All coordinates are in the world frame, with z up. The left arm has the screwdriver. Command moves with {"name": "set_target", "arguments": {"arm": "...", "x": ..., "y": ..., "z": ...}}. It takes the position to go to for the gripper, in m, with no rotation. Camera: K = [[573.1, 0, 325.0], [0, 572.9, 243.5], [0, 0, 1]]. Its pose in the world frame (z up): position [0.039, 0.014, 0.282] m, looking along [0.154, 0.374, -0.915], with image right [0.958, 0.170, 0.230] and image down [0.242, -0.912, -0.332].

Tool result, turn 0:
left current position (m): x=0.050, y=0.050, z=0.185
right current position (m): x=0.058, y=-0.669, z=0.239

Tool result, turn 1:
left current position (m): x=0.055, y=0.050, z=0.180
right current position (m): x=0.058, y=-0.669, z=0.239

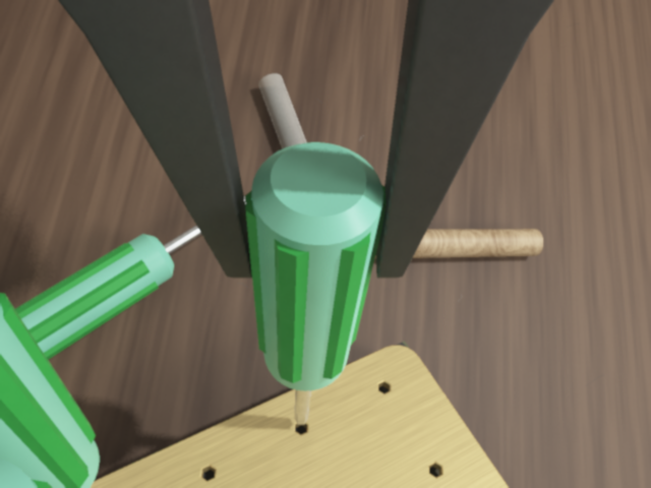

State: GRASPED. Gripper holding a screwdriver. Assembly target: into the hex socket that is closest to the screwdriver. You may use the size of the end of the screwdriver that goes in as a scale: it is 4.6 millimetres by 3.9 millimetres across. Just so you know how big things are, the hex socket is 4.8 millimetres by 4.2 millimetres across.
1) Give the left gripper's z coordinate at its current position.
0.180 m
